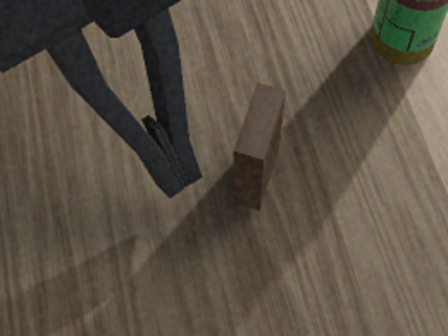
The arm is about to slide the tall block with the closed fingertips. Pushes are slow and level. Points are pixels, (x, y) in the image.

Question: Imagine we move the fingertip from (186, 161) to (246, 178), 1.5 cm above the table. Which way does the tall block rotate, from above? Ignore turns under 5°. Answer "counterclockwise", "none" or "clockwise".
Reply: counterclockwise
